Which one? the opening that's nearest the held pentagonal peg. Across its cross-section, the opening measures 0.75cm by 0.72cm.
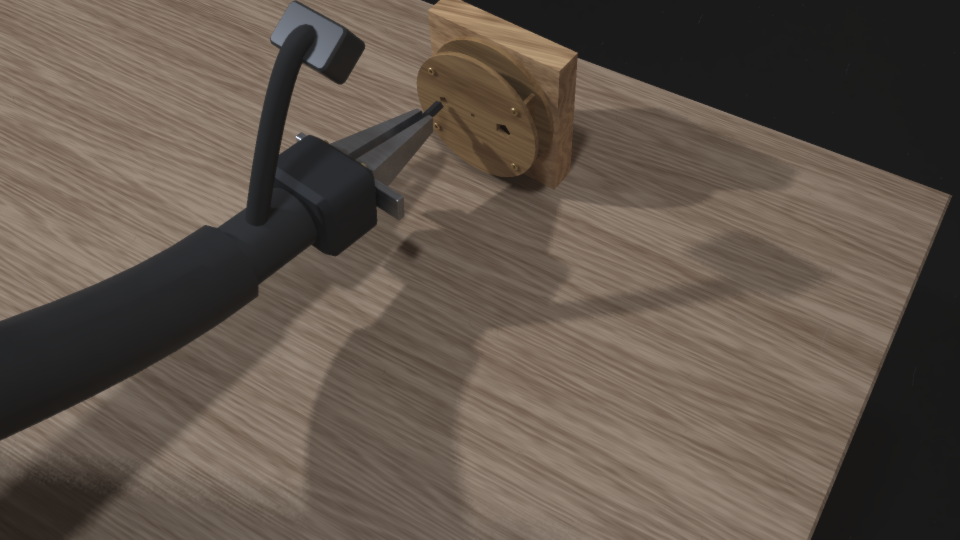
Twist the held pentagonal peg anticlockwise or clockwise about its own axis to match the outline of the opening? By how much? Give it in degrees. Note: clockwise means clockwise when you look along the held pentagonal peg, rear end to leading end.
Hard to tell from this view: somewhere between 9 degrees clockwise and 34 degrees anticlockwise. A closer look or another angle would help.
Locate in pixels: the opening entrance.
(443, 100)
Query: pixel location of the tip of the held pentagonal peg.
(439, 104)
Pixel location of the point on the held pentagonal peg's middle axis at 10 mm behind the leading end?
(431, 113)
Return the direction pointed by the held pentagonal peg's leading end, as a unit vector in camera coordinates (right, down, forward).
[0.60, -0.66, 0.46]
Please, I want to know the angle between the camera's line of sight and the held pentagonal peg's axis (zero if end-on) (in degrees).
57
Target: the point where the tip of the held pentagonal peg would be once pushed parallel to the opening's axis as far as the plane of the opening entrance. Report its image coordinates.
(443, 101)
